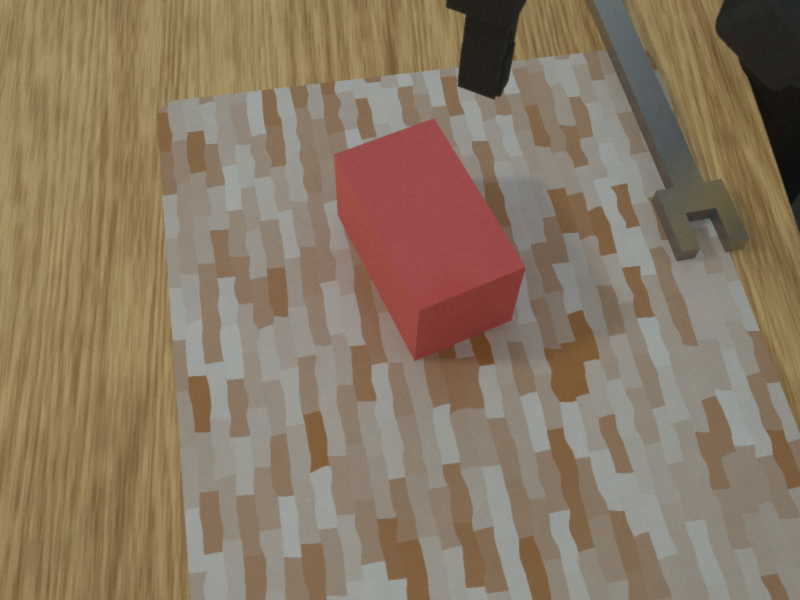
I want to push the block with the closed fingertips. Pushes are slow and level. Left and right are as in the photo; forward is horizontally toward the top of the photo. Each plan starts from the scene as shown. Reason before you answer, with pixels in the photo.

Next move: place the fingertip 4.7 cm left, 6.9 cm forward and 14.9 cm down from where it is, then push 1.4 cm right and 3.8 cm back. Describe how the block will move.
Center of mass: (424, 238)
Path: (376, 157) to (399, 209)
The line of the push goes through the center of mass.
That leaves almost no lever to turn it.
Answer: It slides along with almost no turn.

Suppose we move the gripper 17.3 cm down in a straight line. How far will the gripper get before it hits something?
Path of the gripper's tip: (483, 81) to (454, 276)
Height above the table: 15.4 cm to -1.9 cm
After 9.5 cm, a finger hits the block at (482, 208).
Answer: About 9.5 cm

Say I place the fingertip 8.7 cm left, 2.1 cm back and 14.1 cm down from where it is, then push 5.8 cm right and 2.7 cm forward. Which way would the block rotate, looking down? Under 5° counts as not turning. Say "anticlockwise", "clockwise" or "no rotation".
Center of mass: (424, 238)
Path: (303, 278) to (407, 238)
Looking along the push, its line passes 1.4 cm left of the center of mass.
Pushing on the left turns it clockwise.
Answer: clockwise

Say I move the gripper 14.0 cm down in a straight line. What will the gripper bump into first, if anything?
Path of the gripper's tip: (483, 81) to (458, 246)
Height above the table: 15.4 cm to 1.5 cm
After 9.5 cm, a finger hits the block at (482, 207).
Answer: The block

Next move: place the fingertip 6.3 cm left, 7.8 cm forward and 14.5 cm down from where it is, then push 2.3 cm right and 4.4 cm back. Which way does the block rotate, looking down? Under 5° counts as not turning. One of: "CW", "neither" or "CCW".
Center of mass: (424, 238)
Path: (350, 141) to (387, 201)
The line of the push goes through the center of mass.
That leaves almost no lever to turn it.
Answer: neither

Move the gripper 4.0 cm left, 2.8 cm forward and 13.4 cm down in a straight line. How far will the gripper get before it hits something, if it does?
Path of the gripper's tip: (483, 81) to (389, 199)
Height above the table: 15.4 cm to 2.0 cm
After 10.2 cm, a finger hits the block at (394, 165).
Answer: About 10.2 cm
